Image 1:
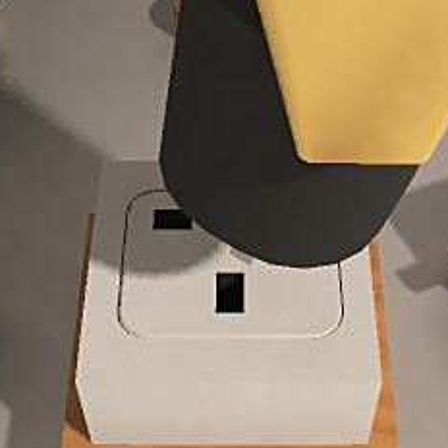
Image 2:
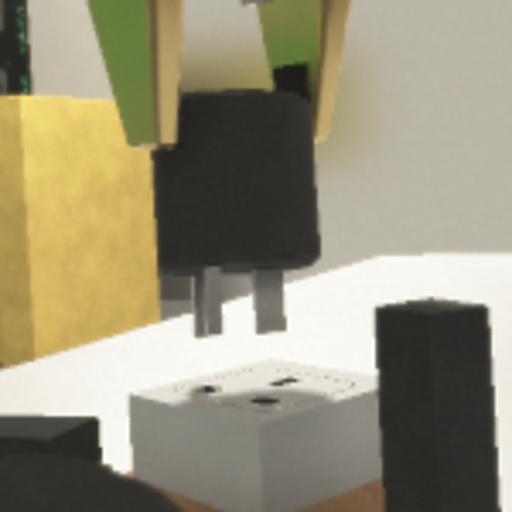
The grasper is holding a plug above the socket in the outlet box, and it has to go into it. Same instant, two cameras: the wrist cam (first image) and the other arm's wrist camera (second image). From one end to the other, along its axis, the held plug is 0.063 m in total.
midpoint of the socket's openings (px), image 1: (230, 259)
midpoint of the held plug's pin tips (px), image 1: (273, 214)
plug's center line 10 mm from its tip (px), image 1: (283, 180)
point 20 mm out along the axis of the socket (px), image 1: (229, 184)
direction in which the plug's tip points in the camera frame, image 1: [-0.15, 0.50, 0.86]
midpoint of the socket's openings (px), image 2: (263, 387)
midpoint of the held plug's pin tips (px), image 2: (243, 335)
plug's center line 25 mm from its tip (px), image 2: (238, 242)
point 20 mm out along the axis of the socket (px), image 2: (259, 310)
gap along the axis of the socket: 12.9 mm
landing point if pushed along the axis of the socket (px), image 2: (246, 383)
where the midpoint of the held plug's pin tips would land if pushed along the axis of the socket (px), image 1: (271, 261)
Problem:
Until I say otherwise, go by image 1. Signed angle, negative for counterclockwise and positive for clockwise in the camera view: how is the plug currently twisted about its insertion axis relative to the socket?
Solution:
30°
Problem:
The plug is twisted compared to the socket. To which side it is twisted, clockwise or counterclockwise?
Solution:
Clockwise
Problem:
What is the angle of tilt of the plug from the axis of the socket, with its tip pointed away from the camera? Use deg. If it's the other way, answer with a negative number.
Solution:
+7
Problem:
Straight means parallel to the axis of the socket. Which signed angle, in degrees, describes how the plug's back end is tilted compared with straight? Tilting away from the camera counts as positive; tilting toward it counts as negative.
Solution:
-7°
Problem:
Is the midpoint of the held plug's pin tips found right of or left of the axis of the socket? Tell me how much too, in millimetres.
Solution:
7.4 mm right
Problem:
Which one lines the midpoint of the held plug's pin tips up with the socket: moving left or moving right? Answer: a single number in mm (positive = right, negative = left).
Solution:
-7.4
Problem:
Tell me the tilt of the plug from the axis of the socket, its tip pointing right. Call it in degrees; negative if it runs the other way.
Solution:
-9
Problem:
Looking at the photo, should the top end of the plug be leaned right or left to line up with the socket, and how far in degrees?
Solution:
Left, 9°
